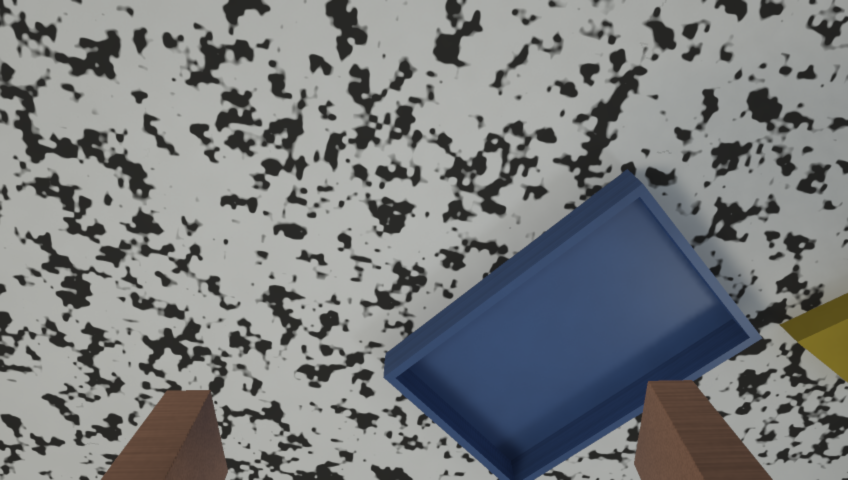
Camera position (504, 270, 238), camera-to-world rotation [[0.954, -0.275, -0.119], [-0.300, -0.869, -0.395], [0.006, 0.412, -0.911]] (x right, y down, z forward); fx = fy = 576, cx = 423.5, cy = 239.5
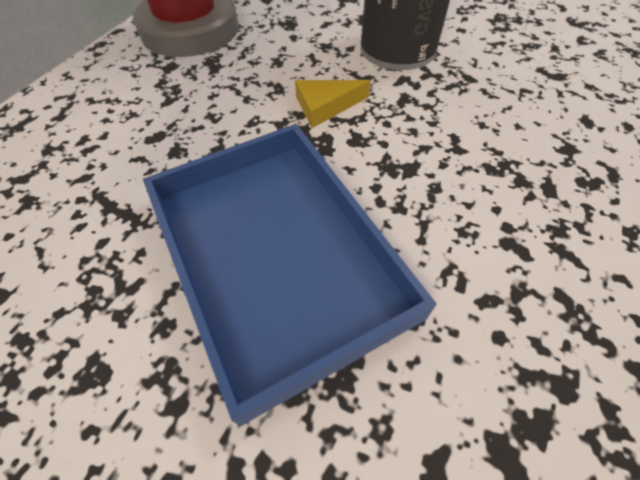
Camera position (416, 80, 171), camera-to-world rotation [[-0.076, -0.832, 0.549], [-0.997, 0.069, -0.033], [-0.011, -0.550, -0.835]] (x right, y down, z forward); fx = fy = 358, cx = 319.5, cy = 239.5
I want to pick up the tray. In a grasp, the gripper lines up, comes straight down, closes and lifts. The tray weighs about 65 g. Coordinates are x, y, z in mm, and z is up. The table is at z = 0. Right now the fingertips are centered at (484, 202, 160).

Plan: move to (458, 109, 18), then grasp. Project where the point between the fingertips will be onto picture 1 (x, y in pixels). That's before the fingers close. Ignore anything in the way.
(430, 371)

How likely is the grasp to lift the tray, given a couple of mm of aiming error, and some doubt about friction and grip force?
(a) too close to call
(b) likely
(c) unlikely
a

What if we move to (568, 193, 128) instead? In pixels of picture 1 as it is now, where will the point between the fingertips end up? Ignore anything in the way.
(816, 257)

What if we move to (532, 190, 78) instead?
(586, 225)

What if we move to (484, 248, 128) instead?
(355, 130)

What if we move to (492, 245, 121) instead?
(400, 128)

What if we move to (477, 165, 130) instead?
(443, 460)

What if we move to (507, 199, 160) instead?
(561, 409)

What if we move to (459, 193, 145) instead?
(324, 438)
